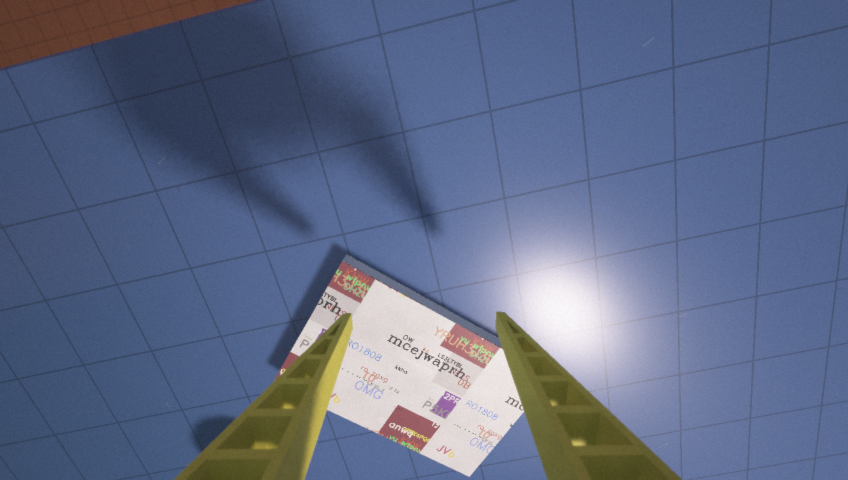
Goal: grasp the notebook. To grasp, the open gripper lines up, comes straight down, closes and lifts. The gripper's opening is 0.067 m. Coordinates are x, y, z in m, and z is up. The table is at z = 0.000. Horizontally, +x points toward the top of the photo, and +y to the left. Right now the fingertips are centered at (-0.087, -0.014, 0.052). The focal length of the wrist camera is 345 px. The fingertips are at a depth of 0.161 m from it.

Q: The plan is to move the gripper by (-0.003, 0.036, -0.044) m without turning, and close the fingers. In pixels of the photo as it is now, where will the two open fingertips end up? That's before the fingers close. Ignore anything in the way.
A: (305, 288) and (418, 286)

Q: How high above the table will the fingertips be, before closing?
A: 0.008 m

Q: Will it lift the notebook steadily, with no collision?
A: No.
